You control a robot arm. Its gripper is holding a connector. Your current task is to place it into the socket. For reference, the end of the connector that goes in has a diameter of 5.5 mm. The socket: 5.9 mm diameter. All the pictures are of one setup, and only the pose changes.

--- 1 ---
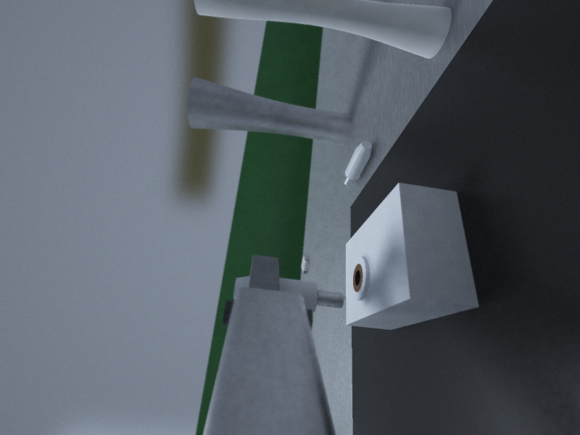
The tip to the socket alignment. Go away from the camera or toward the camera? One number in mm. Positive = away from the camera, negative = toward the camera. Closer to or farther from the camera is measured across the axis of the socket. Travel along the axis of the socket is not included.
2

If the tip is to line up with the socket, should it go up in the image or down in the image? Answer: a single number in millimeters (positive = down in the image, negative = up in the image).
-9

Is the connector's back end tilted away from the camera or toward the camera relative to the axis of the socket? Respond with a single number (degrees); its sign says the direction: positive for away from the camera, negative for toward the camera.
0

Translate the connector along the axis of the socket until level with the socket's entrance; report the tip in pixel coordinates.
(357, 302)

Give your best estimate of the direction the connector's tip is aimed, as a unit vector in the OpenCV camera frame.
[0.99, 0.14, 0.10]

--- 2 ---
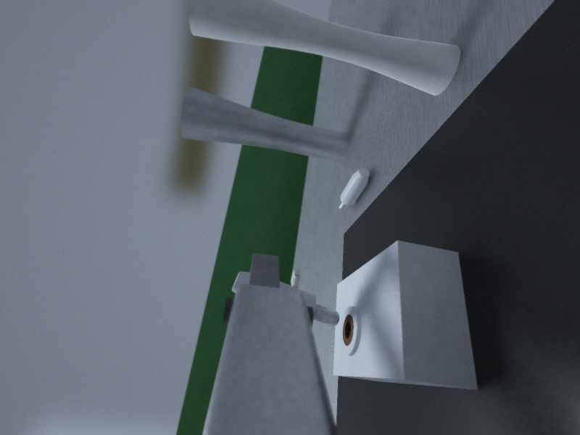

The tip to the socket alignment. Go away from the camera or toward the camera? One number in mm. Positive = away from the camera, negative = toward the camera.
-3

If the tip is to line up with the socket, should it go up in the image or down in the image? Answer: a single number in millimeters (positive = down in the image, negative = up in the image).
3

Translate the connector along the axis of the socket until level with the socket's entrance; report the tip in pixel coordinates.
(345, 321)

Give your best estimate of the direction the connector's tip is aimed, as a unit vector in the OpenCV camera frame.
[0.92, 0.38, 0.11]

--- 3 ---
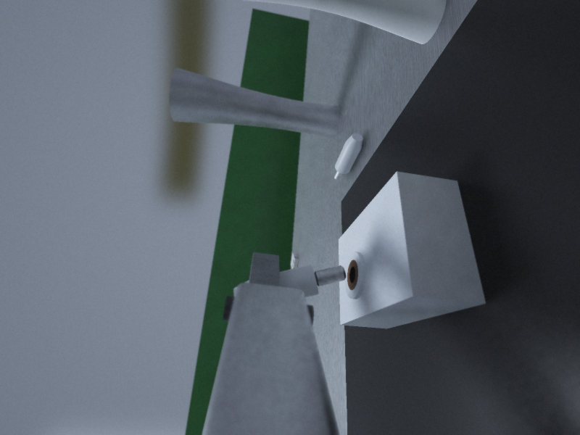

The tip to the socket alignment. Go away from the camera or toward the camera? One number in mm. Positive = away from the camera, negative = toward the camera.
-1

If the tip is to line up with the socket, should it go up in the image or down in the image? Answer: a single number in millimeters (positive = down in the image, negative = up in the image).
1

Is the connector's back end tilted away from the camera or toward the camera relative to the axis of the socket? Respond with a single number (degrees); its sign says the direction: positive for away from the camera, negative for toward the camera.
10

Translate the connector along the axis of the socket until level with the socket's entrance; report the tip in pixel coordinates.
(351, 272)

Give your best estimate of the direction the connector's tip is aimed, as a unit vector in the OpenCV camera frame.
[0.97, -0.23, 0.02]

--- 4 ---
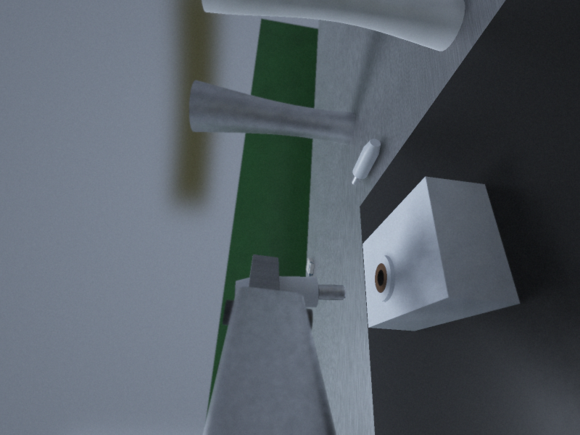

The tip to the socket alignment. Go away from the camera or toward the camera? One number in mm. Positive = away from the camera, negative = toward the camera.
-4

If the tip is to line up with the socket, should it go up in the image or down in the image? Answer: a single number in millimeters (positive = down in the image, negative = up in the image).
-6

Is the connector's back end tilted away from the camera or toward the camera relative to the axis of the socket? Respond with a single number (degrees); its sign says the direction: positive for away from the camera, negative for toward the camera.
0

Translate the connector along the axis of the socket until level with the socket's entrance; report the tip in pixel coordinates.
(375, 295)

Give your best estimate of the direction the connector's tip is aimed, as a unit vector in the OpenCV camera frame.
[0.99, 0.04, 0.12]

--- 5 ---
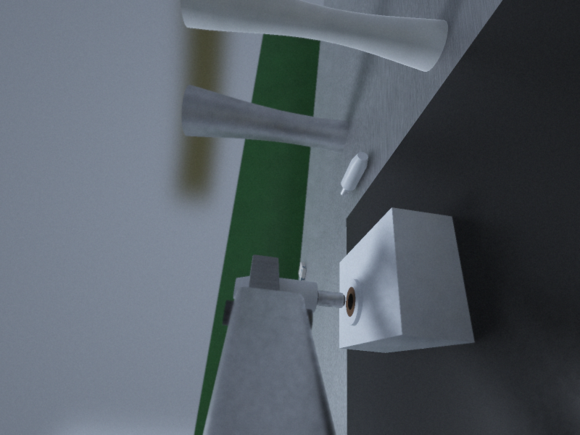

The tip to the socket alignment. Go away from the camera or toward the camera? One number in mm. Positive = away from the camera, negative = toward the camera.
0

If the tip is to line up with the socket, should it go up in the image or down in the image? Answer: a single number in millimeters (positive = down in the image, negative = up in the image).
0

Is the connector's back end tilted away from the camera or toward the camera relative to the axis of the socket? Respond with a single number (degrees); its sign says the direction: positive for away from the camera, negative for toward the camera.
0

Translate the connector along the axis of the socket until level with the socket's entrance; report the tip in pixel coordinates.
(350, 301)

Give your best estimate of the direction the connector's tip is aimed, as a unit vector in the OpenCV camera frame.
[0.99, 0.14, 0.10]

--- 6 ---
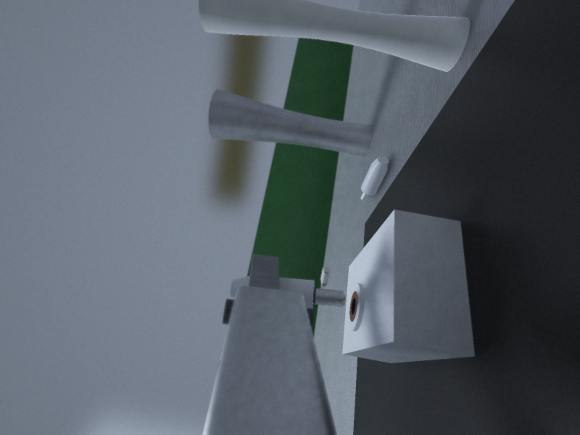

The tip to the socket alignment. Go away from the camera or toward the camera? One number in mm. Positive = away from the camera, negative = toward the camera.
4

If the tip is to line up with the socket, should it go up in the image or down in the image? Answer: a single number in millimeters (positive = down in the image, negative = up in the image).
2

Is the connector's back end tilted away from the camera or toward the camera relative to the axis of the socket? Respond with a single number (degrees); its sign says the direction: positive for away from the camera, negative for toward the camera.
7

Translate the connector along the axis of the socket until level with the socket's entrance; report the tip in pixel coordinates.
(356, 301)

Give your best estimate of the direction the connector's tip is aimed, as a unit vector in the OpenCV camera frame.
[0.99, 0.06, -0.11]

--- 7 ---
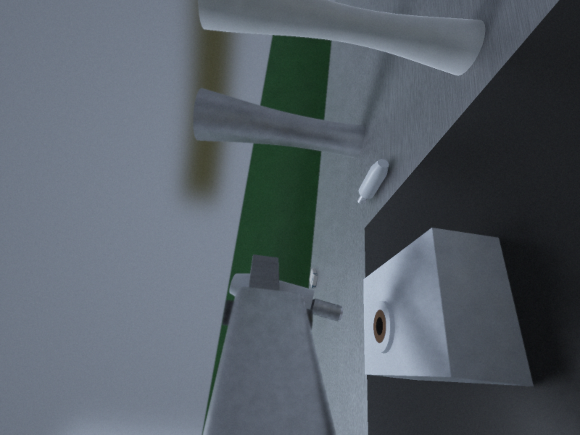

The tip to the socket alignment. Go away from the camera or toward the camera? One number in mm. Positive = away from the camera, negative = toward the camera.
-3

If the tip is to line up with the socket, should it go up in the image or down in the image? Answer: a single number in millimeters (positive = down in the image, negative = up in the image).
2

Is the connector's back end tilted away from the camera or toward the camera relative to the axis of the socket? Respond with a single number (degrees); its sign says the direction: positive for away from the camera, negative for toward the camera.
9

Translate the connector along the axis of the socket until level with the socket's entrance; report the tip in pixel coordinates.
(376, 318)

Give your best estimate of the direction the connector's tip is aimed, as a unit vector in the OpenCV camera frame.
[0.96, 0.24, -0.11]
